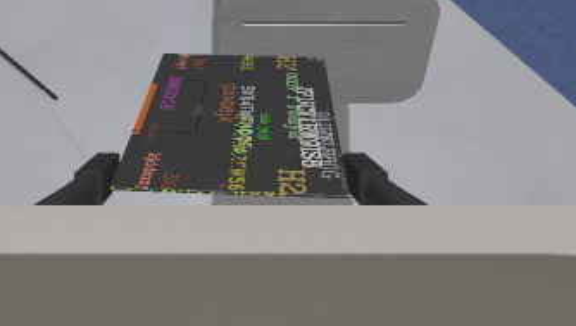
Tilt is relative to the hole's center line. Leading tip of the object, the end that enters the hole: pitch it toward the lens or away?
Toward the lens
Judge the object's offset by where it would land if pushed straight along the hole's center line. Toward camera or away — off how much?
3.6 mm away from the camera.
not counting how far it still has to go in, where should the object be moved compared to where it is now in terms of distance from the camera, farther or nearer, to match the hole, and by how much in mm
nearer, 3.6 mm
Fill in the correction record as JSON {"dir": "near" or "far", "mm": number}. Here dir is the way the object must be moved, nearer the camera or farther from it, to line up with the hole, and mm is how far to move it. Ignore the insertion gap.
{"dir": "near", "mm": 3.6}
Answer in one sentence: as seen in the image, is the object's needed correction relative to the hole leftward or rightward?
Its needed correction is rightward.
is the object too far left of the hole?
yes
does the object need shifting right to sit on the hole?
yes
